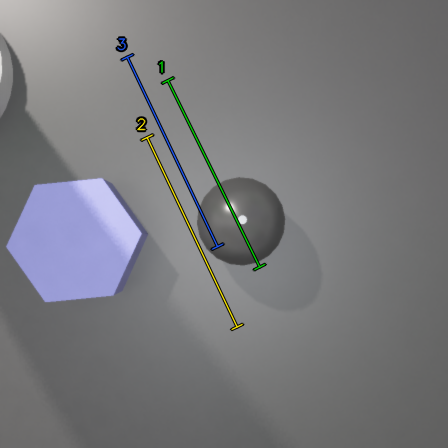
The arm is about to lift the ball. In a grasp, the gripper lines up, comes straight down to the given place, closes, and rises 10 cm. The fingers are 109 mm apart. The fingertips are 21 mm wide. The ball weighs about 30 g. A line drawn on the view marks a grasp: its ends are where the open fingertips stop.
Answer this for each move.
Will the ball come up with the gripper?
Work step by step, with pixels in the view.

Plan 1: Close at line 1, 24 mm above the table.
Open fingertips: [167, 80] and [259, 267]
Way in: clear.
The fingers overlap it by 22 mm from their tips.
Width at the pads: 45 mm
Once gripped, the pads press on it about 5° from head-on.
Weight: about 30 g
Center of mass: [241, 221], 2 mm horizontally from the middle of where it's gripped
The pads can hold that.
Answer: Yes.
